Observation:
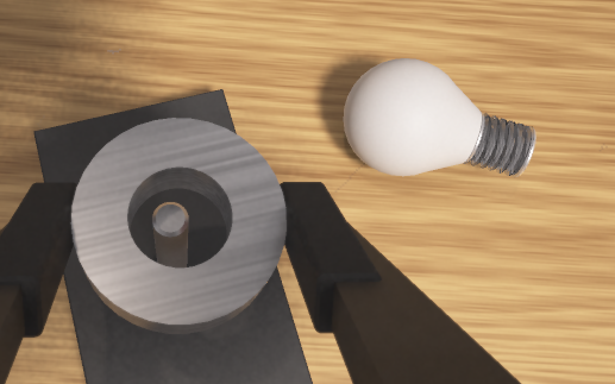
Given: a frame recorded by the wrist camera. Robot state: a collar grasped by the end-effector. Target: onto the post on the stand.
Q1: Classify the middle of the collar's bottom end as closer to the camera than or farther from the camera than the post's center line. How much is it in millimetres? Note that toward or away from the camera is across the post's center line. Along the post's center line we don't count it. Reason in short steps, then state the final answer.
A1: Bottom at (178, 234), post at (170, 218)
Gap along the axis ≈ 6.8 mm
Pushed straight on, it lands at (178, 244)
Its miss has a component of 26.3 px closer to the camera
Scale that way ≈ 5.19 px/mm
Offset = 26.3 / 5.19 = 5.1 mm
So: 5.1 mm closer
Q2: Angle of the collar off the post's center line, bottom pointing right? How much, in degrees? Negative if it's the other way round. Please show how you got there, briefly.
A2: Bottom at (178, 234)
10 mm back along its center line: (180, 217)
If it were straight, that would be at (178, 217)
The difference has a component of 1.7 px right
At about 6.16 px/mm, that's 1.7 / 6.16 = 0.3 mm
Its top leans asin(0.3 / 10) = 2° that way, so its bottom points left
So: -2
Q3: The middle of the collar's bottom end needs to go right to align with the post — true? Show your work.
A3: Bottom at (178, 234), post at (170, 218)
Gap along the axis ≈ 6.8 mm
Pushed straight on, it lands at (178, 244)
Its miss has a component of 7.5 px right
Scale that way ≈ 5.4 px/mm
Offset = 7.5 / 5.4 = 1.4 mm
So: no
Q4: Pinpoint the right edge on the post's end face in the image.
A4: (185, 217)
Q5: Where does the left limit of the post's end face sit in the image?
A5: (155, 218)
